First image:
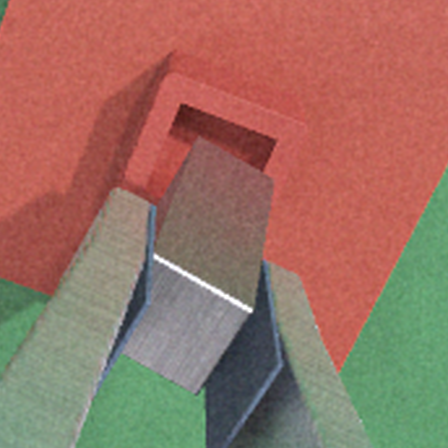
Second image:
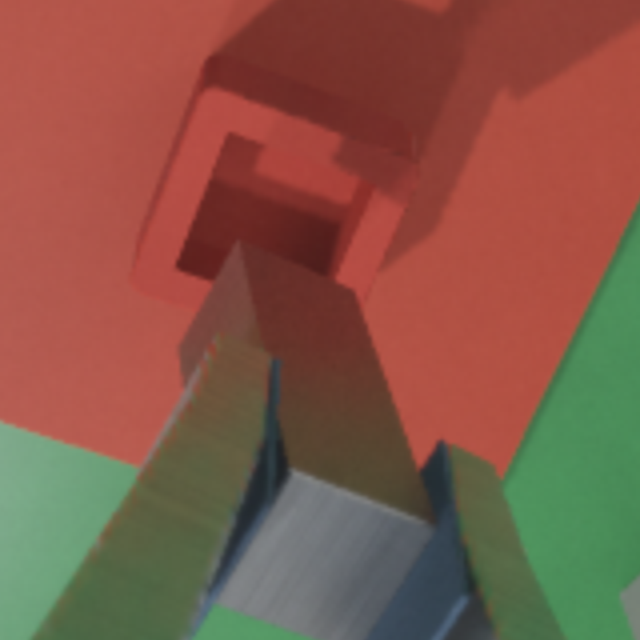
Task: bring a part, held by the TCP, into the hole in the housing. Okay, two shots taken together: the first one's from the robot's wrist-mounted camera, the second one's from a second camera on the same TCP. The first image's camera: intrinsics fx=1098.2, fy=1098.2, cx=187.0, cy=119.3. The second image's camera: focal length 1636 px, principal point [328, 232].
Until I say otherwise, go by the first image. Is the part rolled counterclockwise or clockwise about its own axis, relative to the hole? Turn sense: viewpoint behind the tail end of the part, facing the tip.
Clockwise

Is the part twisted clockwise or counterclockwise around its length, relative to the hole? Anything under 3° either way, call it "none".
Clockwise

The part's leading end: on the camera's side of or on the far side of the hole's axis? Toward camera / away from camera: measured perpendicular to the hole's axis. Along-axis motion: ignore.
Camera's side

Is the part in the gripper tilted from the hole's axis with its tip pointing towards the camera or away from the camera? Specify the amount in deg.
3° away

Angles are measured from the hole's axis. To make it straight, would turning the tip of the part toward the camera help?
Yes

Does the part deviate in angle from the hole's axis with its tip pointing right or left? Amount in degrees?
6° right

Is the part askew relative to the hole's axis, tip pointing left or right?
Right
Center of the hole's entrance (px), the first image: [210, 166]
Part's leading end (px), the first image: [215, 192]
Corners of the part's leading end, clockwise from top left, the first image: [198, 135], [275, 178], [232, 247], [157, 205]
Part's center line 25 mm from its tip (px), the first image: [200, 240]
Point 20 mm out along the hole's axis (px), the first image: [209, 202]
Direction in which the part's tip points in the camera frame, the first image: [0.13, -0.30, 0.94]
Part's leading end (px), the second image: [265, 316]
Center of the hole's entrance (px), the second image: [274, 227]
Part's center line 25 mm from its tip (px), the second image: [287, 407]
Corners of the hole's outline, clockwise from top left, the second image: [228, 130], [376, 185], [318, 319], [173, 269]
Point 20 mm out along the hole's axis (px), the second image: [274, 279]
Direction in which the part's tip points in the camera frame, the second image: [-0.14, -0.41, 0.90]
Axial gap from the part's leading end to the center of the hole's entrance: 24 mm
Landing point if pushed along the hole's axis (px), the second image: [266, 252]
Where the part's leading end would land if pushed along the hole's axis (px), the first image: [215, 149]
